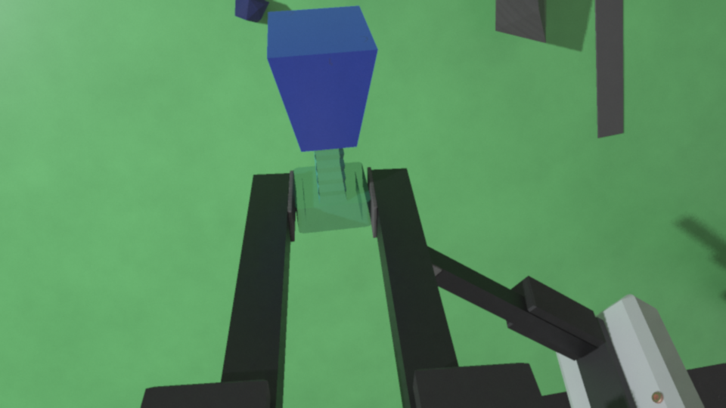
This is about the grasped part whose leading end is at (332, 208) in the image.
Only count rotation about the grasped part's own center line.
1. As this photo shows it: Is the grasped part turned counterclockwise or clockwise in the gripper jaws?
Counterclockwise
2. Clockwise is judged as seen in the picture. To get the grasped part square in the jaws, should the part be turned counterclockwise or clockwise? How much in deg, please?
3° clockwise
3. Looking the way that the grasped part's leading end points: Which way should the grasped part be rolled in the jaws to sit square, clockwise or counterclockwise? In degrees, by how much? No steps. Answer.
3° clockwise
